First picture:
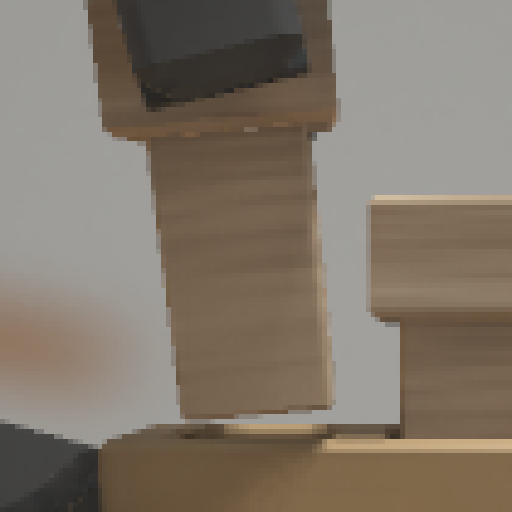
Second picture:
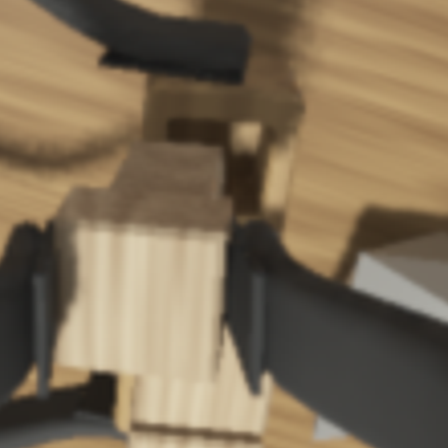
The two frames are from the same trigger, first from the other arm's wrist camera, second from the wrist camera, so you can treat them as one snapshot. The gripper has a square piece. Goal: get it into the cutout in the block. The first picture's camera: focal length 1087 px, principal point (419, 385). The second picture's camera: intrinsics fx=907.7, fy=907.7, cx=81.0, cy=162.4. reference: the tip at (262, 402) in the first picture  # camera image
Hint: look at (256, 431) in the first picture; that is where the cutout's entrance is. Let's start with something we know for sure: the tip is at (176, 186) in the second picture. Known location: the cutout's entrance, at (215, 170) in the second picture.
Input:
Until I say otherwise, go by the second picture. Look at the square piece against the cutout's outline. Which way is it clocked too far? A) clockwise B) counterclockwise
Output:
B

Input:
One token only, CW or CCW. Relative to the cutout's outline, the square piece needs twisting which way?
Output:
CW

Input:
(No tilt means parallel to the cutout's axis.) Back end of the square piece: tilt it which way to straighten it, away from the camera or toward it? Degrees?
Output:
Away from the camera, 6°

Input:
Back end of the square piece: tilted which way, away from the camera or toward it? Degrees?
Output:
Toward the camera, 6°

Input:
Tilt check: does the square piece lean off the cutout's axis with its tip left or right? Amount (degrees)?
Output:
8 deg right

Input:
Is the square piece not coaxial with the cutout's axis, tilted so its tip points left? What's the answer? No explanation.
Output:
No

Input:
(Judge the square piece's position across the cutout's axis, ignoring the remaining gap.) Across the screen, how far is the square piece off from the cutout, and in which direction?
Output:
7.3 mm to the left

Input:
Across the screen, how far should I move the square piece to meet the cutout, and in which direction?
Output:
7.3 mm to the right

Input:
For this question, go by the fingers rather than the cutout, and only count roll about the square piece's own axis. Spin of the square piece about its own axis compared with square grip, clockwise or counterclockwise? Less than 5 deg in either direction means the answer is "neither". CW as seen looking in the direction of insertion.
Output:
neither
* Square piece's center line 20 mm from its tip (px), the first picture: (243, 227)
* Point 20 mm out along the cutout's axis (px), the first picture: (256, 267)
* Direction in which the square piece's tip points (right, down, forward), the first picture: [0.08, 0.98, 0.19]
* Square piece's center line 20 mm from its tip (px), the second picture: (160, 232)
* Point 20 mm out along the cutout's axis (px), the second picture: (221, 225)
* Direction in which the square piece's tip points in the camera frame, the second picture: [0.23, -0.35, 0.91]
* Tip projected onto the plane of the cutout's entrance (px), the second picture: (176, 175)
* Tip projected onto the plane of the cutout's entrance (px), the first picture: (263, 436)

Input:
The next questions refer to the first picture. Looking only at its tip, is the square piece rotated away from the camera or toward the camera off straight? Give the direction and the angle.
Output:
Away from the camera, 8°

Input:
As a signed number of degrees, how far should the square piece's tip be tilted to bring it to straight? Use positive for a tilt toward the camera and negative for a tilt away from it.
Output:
+8°
